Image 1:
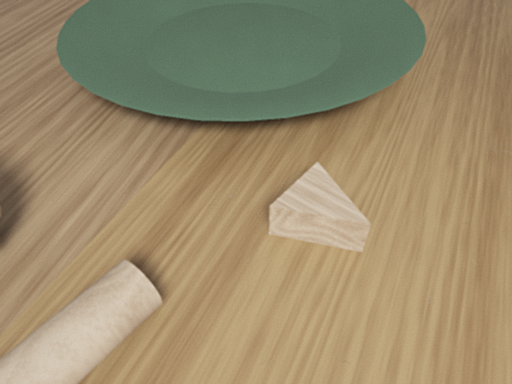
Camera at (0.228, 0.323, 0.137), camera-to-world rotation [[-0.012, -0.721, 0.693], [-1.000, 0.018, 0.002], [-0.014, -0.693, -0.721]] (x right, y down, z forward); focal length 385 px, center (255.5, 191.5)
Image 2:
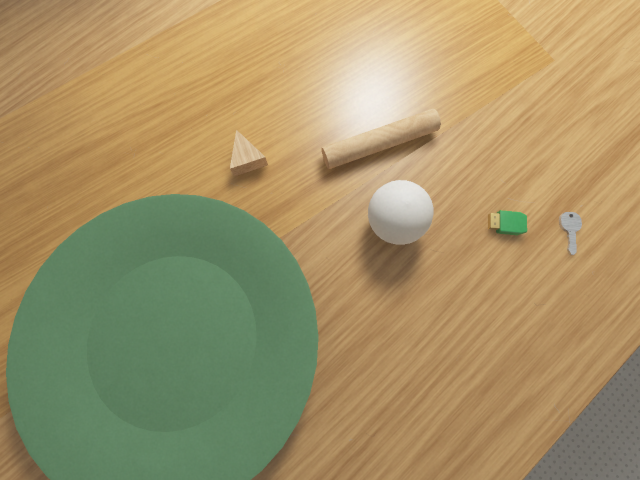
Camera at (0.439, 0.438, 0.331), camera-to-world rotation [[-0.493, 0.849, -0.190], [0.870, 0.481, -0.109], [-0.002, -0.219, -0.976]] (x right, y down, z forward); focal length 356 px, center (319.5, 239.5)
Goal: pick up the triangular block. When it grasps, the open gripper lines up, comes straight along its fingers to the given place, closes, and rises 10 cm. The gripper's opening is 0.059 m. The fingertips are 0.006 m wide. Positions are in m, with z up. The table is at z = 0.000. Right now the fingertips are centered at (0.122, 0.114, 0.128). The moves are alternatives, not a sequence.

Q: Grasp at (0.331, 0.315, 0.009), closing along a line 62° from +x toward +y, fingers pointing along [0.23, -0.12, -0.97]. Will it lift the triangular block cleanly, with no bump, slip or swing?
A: No.

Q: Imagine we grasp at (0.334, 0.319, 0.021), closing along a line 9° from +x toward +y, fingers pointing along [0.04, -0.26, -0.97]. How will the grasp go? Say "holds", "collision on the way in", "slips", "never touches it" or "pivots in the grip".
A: never touches it

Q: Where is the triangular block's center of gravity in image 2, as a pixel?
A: (245, 155)

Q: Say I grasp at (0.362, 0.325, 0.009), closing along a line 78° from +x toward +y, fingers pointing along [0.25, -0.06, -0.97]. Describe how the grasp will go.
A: A finger hits the triangular block on the way in.
